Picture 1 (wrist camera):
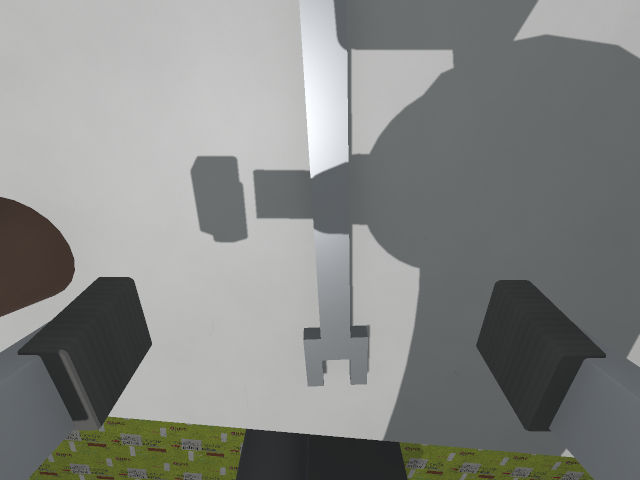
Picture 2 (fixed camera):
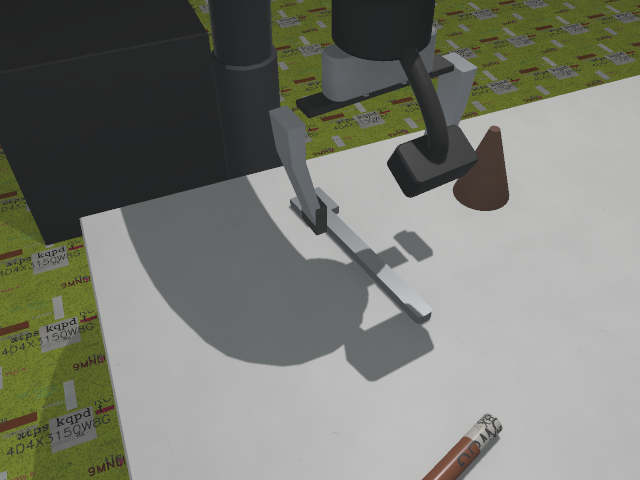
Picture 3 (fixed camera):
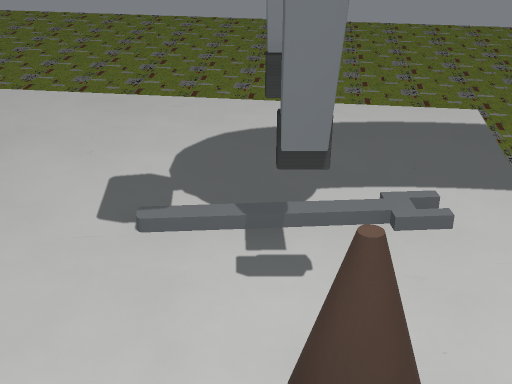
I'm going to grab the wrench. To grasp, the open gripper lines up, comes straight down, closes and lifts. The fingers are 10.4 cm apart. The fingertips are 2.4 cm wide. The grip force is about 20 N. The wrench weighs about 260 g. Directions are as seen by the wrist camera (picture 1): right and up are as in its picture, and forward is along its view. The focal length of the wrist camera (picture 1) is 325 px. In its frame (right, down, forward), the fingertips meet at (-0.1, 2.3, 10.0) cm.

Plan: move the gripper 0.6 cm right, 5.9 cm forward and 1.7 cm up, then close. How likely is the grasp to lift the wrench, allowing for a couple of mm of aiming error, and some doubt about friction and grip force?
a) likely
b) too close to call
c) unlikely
a

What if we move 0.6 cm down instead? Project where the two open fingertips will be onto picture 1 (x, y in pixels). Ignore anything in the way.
(144, 331) and (484, 333)

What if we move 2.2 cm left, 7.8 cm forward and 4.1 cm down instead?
(182, 355) and (372, 356)

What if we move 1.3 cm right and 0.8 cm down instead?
(186, 338) and (525, 340)

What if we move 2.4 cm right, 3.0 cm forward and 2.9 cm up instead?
(247, 221) and (507, 224)

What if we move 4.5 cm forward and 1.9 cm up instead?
(199, 247) and (433, 249)

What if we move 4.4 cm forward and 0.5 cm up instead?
(198, 278) and (434, 280)

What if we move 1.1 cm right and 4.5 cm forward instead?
(225, 290) and (458, 291)
